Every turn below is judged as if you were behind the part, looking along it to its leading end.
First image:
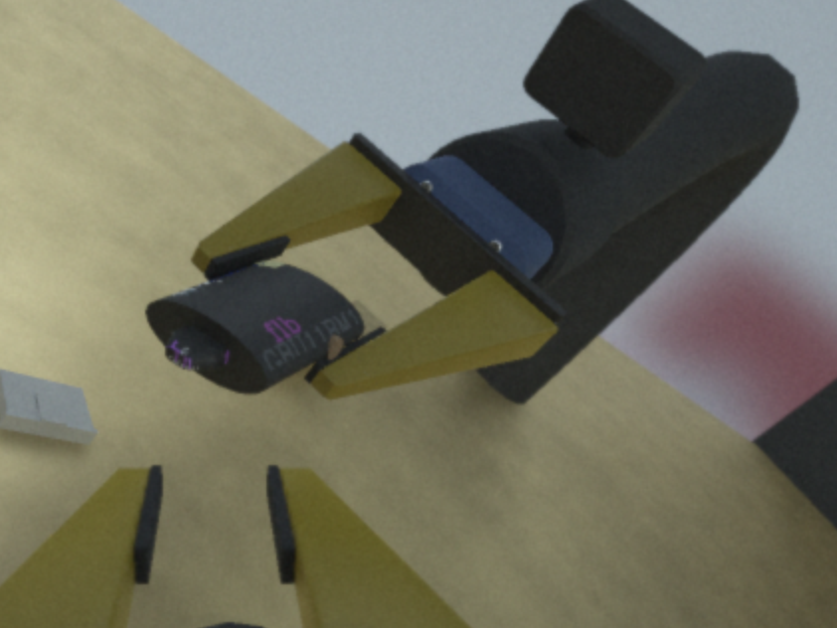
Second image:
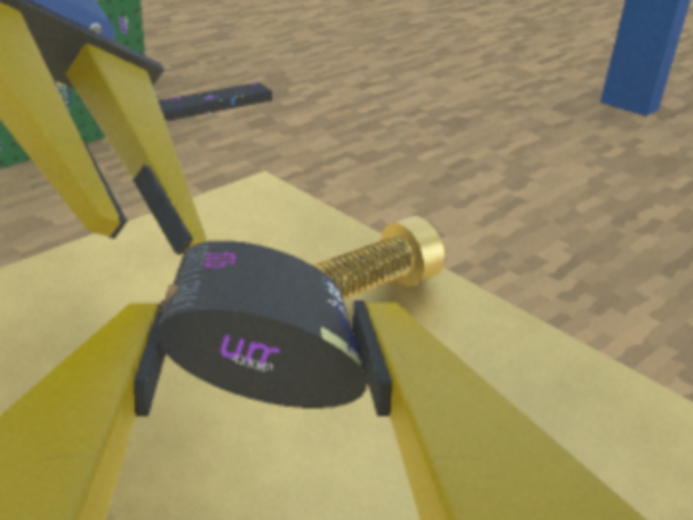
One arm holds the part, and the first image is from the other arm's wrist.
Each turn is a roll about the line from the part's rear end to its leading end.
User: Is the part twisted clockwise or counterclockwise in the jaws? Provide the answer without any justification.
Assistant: Clockwise

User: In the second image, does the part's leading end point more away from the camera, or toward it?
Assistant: Away

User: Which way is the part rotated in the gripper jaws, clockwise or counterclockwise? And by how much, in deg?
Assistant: Clockwise, 17°
